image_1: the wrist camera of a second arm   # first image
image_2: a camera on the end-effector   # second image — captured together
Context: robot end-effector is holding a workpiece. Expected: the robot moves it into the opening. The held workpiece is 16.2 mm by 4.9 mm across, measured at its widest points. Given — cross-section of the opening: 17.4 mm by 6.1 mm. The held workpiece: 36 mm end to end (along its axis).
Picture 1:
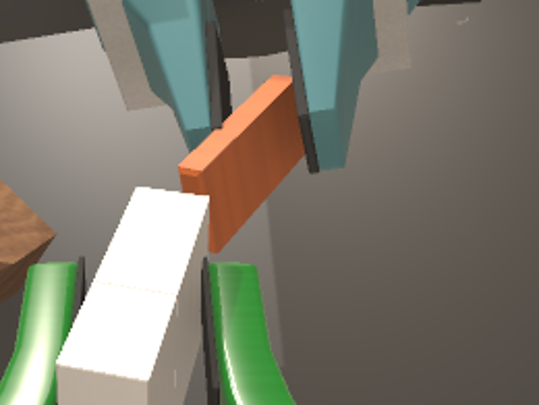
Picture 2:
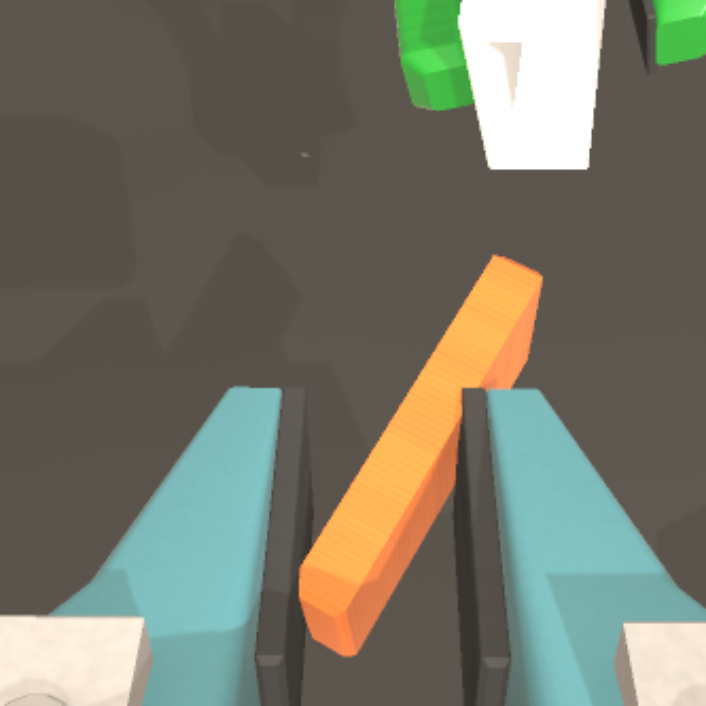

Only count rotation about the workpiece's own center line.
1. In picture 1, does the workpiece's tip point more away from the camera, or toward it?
Toward
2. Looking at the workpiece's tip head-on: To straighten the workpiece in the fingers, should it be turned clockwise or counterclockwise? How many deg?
Counterclockwise, 2°
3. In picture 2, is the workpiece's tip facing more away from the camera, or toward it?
Away
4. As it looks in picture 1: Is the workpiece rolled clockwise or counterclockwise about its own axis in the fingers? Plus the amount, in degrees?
Clockwise, 2°
